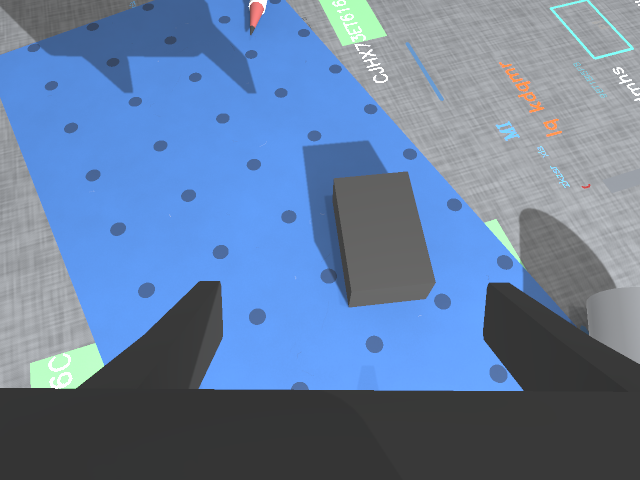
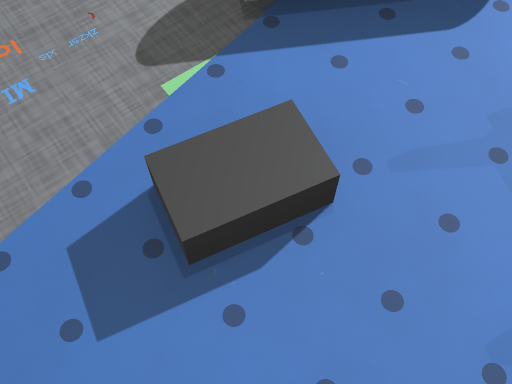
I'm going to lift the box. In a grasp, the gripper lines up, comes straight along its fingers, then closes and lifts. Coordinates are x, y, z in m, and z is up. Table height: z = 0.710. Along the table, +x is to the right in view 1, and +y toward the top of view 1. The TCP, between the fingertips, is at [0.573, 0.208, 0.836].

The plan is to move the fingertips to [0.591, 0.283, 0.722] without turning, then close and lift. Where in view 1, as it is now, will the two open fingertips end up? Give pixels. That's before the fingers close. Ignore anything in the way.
[301, 248] and [431, 249]

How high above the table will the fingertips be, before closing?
0.012 m

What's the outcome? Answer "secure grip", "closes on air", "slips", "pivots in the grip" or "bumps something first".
secure grip

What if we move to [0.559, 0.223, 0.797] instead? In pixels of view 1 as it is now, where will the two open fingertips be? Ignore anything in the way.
[209, 303] and [409, 304]

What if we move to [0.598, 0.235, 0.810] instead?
[310, 261] and [516, 263]

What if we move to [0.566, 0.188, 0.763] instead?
[234, 410] and [418, 411]
